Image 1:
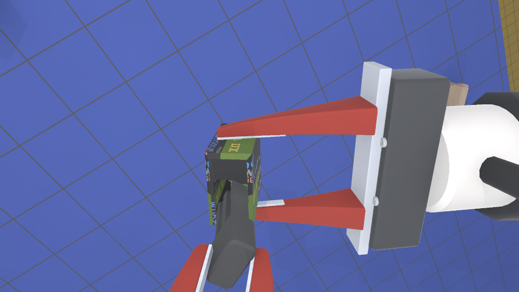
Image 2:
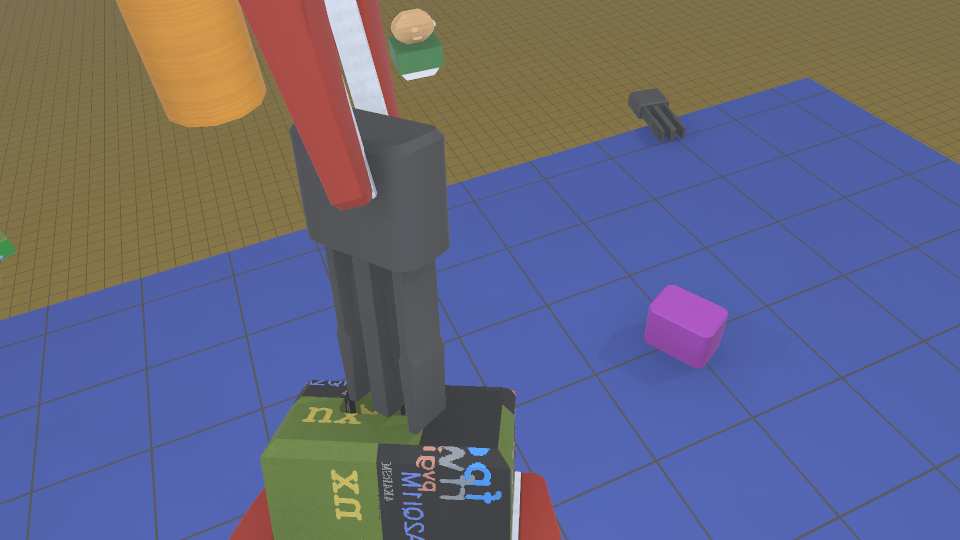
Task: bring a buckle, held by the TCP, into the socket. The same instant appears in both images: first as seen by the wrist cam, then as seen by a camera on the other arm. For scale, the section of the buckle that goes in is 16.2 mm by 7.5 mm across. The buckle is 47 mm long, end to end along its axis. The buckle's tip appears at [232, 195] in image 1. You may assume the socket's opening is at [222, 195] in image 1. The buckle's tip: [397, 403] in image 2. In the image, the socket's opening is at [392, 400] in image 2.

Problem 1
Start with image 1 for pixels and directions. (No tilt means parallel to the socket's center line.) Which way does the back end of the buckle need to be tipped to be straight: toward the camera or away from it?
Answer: The back end needs to be tipped away from the camera.

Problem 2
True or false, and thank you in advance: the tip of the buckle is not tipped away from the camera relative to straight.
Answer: False

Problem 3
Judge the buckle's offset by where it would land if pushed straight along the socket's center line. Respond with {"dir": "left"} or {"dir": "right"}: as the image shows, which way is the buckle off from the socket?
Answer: {"dir": "right"}

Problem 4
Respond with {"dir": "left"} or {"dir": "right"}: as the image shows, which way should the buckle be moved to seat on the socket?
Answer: {"dir": "left"}

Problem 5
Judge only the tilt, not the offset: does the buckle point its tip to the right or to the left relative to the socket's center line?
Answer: left

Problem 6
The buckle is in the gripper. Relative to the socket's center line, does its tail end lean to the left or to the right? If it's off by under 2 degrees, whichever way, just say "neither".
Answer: right

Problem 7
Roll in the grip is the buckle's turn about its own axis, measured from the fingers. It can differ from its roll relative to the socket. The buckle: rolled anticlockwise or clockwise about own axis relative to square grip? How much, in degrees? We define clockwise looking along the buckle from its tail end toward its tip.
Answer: clockwise, 31 degrees

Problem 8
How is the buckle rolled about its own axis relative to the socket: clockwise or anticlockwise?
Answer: clockwise

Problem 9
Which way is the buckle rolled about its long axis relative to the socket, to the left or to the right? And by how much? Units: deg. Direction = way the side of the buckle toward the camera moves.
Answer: right, 31 degrees

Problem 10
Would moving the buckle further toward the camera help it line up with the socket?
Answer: No

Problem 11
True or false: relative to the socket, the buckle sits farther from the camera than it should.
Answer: False
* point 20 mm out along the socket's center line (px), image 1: [213, 220]
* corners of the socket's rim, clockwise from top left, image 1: [212, 179], [230, 179], [232, 211], [215, 211]
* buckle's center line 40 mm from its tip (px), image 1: [231, 253]
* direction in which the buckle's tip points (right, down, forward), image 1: [-0.06, -0.38, 0.92]
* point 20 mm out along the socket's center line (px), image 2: [384, 295]
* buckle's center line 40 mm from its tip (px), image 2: [370, 174]
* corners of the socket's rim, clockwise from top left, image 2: [350, 385], [445, 389], [438, 417], [336, 412]
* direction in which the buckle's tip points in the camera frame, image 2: [0.02, 0.86, 0.51]
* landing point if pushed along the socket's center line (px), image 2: [398, 418]
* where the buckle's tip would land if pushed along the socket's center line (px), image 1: [233, 192]
